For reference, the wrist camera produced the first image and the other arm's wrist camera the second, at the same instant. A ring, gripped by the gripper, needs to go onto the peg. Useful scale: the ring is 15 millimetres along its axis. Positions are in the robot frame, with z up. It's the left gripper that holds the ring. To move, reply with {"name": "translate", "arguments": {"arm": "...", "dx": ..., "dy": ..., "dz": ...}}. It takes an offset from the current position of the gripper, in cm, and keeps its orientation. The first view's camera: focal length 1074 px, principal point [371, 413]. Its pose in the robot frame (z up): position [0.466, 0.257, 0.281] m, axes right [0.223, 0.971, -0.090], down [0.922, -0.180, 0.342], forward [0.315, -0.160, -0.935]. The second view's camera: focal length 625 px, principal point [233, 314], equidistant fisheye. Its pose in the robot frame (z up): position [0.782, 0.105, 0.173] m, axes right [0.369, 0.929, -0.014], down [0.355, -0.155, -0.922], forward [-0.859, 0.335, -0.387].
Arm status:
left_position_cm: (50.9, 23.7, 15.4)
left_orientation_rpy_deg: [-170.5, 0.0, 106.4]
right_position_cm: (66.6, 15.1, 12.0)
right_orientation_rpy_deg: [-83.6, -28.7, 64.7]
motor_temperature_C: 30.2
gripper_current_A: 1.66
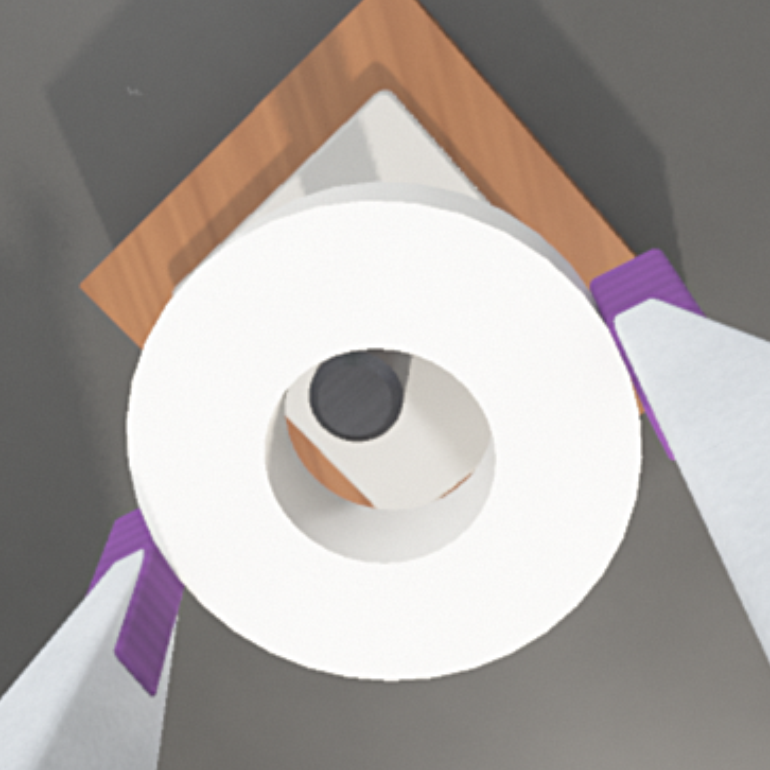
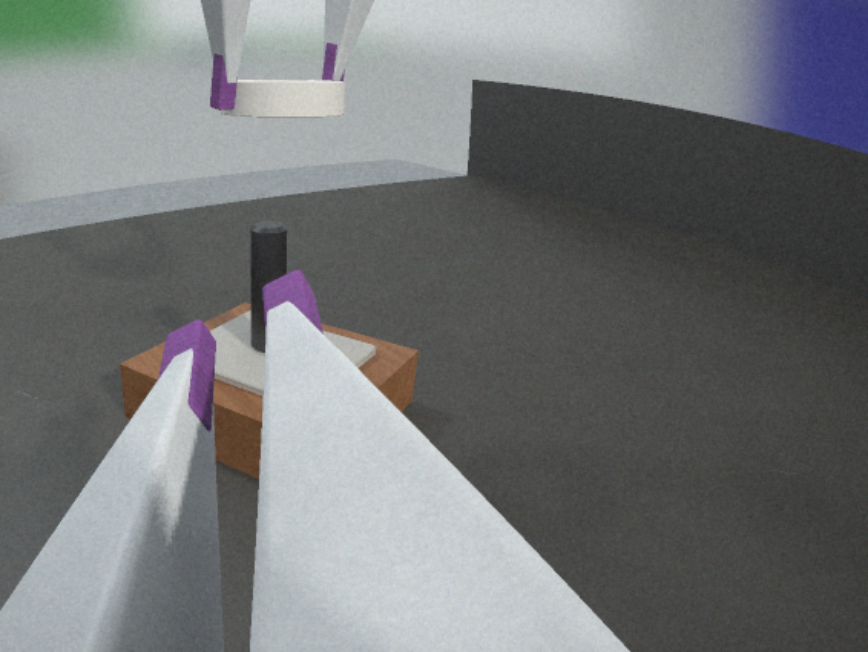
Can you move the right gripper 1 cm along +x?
{"name": "translate", "arguments": {"arm": "right", "dx": 1.0, "dy": 0.0, "dz": 0.0}}
